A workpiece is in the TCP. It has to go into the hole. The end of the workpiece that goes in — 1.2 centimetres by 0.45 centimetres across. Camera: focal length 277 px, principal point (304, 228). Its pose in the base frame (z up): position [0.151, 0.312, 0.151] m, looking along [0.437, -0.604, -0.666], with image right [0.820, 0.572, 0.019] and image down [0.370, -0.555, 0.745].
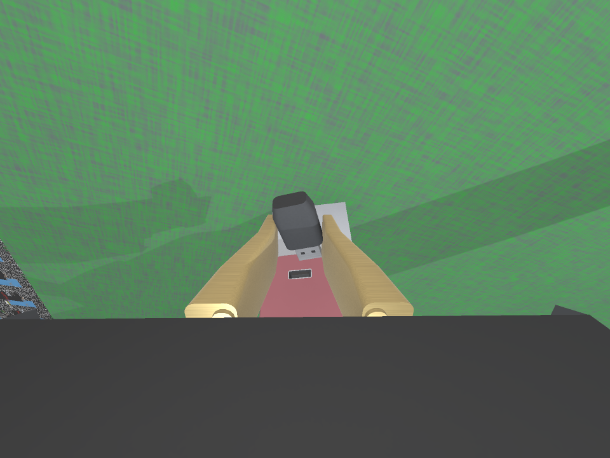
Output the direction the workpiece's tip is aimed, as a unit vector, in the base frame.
[0.76, -0.65, 0.04]
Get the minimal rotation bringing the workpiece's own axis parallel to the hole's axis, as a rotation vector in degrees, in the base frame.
[2, 1, -7]
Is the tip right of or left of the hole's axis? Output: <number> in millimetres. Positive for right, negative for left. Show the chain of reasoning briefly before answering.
Tip at (310, 255), hole at (300, 274)
Gap along the axis ≈ 14.9 mm
Pushed straight in, it lands at (313, 271)
Its miss has a component of 14.0 px right
Scale that way ≈ 1.82 px/mm
Offset = 14.0 / 1.82 = 7.7 mm
Answer: 7.7
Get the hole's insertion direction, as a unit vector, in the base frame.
[0.67, -0.74, 0.00]
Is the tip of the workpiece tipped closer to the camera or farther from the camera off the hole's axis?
closer
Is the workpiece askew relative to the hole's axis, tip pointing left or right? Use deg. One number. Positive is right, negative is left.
6
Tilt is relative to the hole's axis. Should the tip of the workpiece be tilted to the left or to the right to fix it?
The tip should be tilted to the left.
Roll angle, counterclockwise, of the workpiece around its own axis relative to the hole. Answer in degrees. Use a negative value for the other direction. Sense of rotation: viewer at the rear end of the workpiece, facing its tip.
0
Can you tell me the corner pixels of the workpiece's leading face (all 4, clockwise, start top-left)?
(299, 254), (322, 250), (322, 257), (299, 261)
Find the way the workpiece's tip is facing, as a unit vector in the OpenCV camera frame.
[0.25, 0.67, 0.70]
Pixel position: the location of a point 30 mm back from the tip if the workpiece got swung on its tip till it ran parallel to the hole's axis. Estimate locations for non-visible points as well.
(302, 214)
